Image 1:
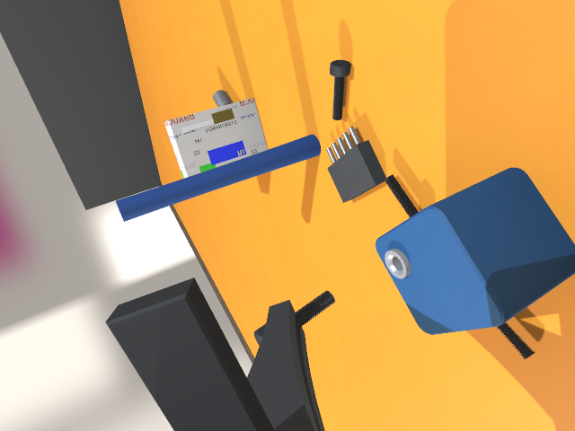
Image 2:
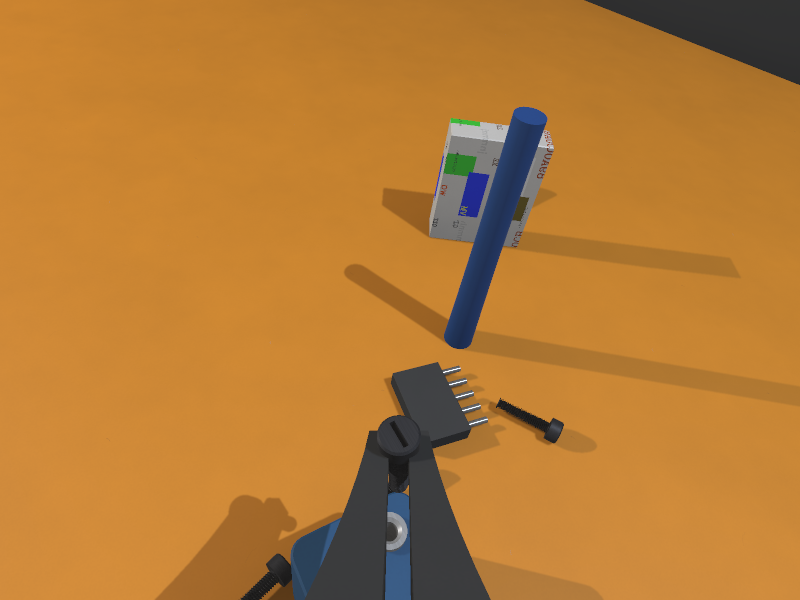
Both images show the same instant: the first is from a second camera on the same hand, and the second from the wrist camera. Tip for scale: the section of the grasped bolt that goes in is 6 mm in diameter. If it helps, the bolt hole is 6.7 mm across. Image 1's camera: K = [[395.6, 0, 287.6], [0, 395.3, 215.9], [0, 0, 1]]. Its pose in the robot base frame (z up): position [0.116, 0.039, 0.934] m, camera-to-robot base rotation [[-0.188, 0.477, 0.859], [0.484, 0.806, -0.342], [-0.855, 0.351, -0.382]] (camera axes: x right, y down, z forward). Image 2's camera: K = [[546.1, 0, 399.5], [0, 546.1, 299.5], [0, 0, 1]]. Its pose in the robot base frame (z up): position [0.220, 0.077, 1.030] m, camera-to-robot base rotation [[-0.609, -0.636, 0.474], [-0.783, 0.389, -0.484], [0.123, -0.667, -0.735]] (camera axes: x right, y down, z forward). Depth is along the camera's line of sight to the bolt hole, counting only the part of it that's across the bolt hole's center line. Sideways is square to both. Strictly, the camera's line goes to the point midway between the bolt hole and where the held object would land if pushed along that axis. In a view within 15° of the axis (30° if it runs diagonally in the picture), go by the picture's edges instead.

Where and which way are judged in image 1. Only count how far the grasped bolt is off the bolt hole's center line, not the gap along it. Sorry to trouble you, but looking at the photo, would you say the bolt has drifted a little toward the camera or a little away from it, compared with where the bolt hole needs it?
away
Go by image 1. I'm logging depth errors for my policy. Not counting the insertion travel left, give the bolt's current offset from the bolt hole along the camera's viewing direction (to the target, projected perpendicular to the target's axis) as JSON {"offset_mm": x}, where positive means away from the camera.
{"offset_mm": 2.6}
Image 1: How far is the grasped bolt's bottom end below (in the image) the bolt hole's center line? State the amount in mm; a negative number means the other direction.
-0.8
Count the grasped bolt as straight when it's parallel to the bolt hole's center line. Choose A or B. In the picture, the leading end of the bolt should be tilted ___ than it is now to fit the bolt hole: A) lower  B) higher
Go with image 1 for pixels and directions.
A
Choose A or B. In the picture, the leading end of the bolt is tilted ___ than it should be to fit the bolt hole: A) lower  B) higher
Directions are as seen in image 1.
B
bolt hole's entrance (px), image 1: (395, 264)
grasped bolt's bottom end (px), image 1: (330, 296)
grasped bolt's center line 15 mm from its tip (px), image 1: (300, 317)
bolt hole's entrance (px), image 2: (388, 530)
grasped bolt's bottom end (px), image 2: (398, 483)
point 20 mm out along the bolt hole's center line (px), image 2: (395, 507)
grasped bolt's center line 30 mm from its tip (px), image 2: (398, 439)
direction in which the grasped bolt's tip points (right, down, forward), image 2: [0.00, 0.64, 0.77]
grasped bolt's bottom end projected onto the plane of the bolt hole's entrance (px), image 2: (387, 522)
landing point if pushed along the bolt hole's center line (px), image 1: (391, 264)
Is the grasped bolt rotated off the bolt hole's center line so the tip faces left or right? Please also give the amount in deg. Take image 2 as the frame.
right, 6.0°
